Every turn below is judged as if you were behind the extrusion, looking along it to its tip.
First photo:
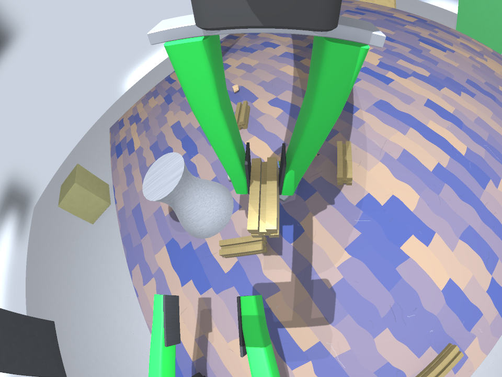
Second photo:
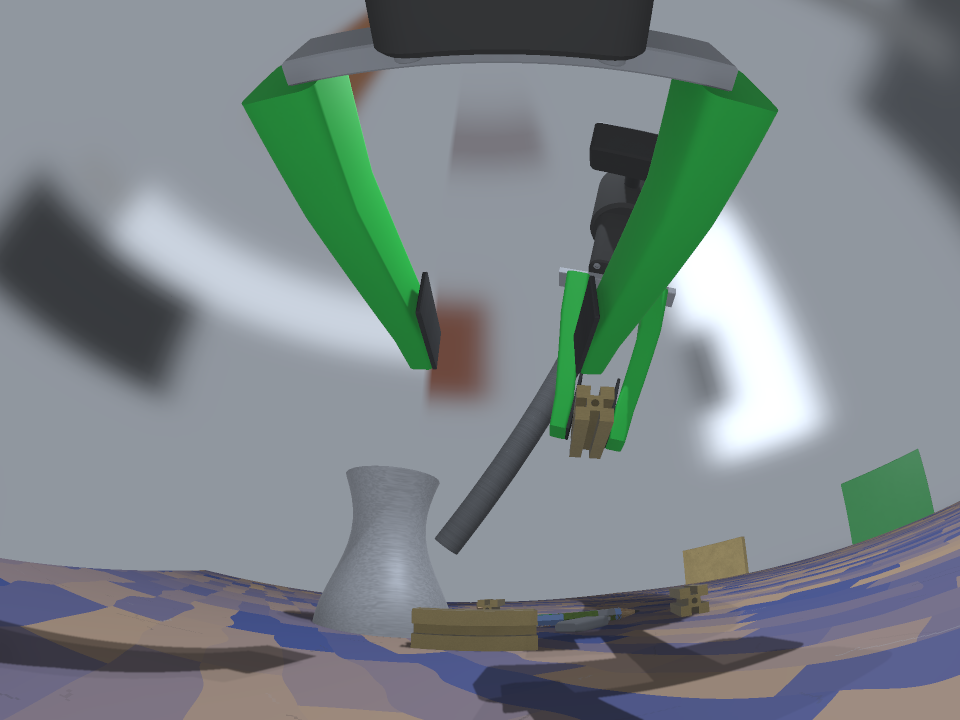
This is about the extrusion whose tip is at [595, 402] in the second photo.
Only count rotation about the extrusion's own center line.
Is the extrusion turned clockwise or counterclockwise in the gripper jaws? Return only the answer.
Clockwise
